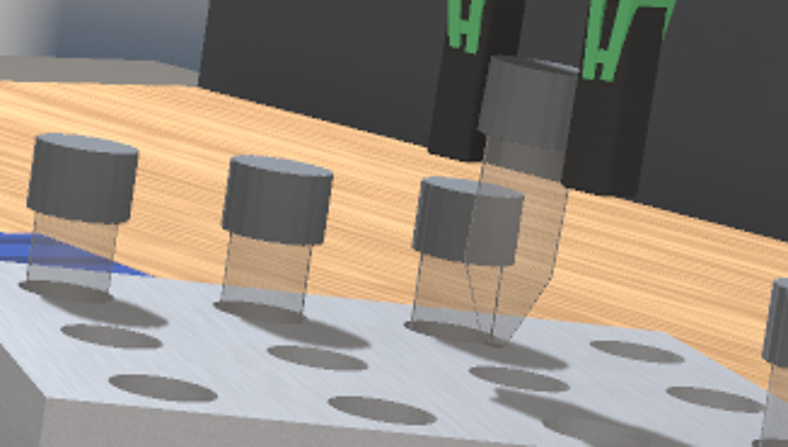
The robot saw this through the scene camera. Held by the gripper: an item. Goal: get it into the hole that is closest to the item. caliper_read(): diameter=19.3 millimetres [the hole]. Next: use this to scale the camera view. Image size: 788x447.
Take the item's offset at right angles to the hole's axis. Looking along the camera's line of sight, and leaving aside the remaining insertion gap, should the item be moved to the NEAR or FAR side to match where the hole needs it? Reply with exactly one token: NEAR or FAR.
FAR
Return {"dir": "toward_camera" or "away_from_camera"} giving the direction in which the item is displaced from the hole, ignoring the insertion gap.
{"dir": "toward_camera"}
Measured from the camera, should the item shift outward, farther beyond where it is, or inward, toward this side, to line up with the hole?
Outward
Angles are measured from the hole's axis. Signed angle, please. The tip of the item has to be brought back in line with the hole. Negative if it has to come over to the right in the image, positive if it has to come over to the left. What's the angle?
-2°
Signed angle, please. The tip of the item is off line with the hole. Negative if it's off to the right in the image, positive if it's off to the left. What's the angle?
2°
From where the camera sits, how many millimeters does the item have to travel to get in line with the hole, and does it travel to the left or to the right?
6 mm, to the right
